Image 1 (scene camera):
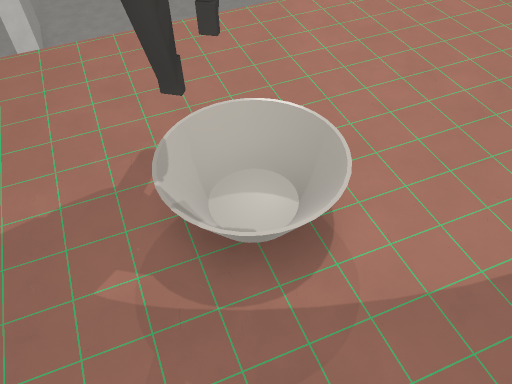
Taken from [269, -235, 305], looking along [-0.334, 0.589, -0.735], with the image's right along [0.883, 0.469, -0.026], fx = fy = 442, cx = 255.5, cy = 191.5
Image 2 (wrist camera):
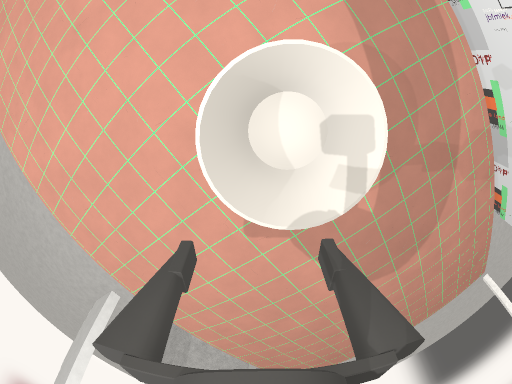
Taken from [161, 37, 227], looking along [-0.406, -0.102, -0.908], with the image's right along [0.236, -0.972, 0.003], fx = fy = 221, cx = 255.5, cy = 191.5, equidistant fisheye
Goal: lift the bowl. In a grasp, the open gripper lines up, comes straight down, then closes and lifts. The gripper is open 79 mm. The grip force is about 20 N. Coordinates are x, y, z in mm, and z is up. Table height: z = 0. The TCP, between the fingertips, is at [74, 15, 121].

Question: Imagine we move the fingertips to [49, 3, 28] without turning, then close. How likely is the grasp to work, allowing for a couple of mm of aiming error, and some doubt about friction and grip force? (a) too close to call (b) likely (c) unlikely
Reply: c

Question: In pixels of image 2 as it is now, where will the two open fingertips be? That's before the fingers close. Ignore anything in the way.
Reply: [224, 214] and [299, 213]

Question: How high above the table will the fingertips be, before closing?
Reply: 28 mm

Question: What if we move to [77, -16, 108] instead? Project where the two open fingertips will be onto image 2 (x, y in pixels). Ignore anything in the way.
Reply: [243, 245] and [353, 240]

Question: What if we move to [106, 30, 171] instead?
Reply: [137, 264] and [346, 264]
